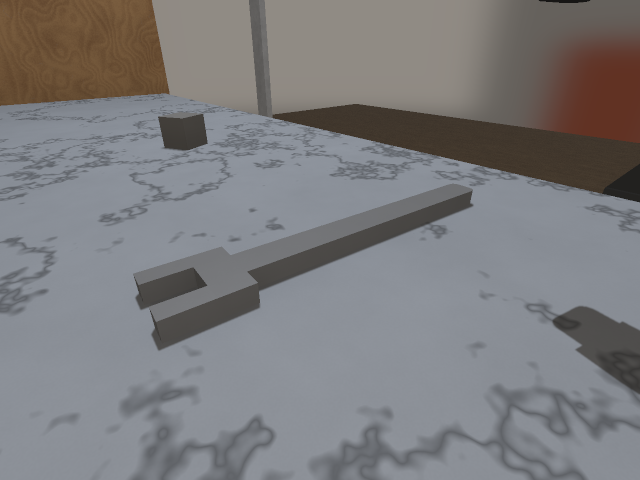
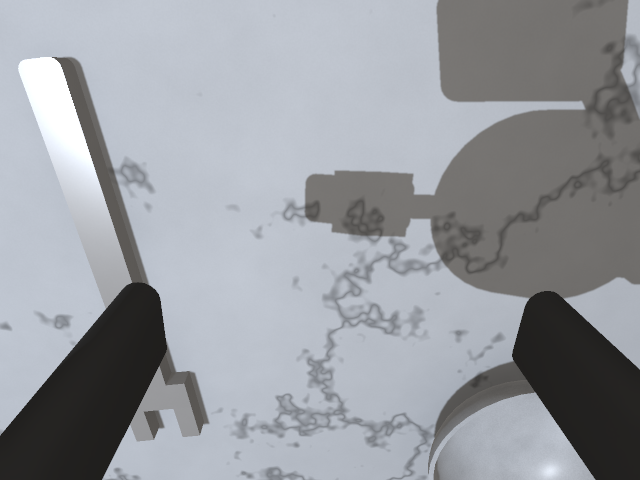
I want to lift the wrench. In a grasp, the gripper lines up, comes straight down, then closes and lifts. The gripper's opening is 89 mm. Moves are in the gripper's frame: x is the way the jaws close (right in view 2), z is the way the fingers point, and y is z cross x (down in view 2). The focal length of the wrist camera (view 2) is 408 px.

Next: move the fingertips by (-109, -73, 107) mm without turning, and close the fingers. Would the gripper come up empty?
Yes

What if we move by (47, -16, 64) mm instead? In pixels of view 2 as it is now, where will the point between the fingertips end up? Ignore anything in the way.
(455, 194)

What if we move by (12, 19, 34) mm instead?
(367, 315)

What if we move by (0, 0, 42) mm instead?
(334, 254)

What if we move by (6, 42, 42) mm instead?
(344, 352)
